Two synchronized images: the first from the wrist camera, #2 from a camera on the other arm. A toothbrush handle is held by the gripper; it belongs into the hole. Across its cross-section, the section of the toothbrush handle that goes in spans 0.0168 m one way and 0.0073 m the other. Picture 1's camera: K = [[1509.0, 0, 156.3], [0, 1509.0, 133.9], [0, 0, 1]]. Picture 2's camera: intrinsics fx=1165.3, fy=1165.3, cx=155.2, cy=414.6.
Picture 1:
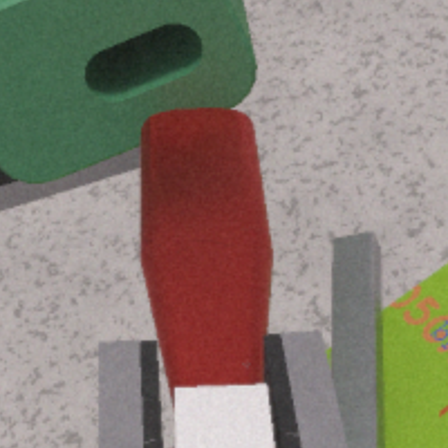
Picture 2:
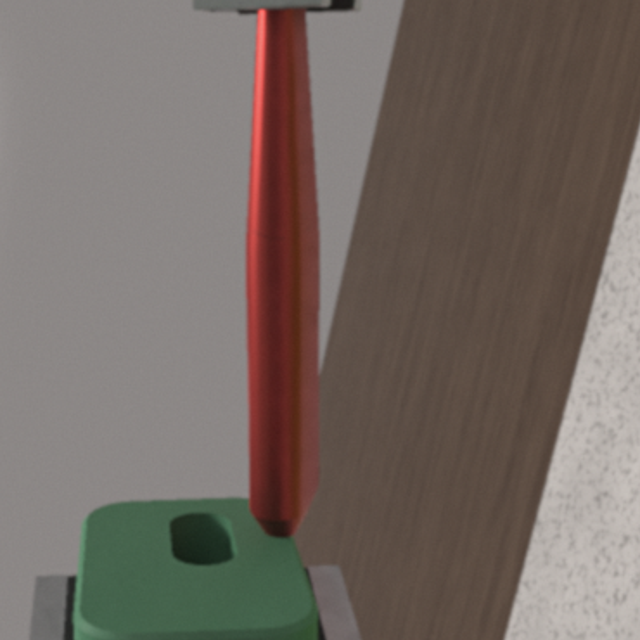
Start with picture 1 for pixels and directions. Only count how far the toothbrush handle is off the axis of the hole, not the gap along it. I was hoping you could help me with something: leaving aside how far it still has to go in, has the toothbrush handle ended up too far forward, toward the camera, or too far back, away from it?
back
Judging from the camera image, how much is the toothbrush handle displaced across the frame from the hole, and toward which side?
7.1 mm toward the right
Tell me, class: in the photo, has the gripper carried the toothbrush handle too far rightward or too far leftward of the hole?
It has carried it too far rightward.
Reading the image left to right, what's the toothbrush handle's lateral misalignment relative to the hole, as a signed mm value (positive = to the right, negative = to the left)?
+7.1 mm
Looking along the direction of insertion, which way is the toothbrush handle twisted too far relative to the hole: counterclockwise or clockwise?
clockwise
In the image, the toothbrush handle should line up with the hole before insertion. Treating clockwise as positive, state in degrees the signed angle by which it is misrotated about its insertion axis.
+21.4°
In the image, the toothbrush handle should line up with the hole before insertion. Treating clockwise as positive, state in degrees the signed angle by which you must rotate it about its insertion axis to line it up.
-21.4°
